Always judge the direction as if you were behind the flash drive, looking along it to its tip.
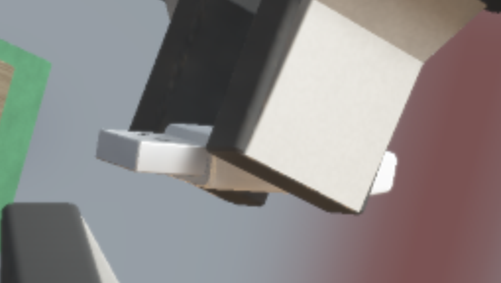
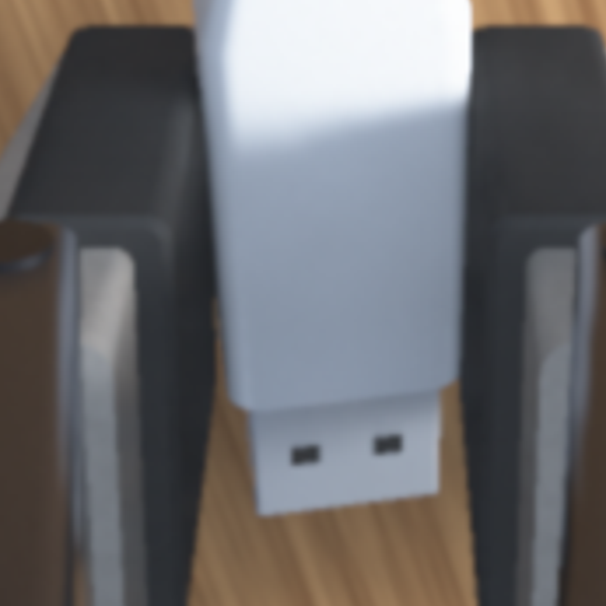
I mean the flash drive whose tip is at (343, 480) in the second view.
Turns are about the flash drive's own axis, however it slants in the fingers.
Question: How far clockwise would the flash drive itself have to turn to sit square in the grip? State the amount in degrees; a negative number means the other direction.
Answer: 9
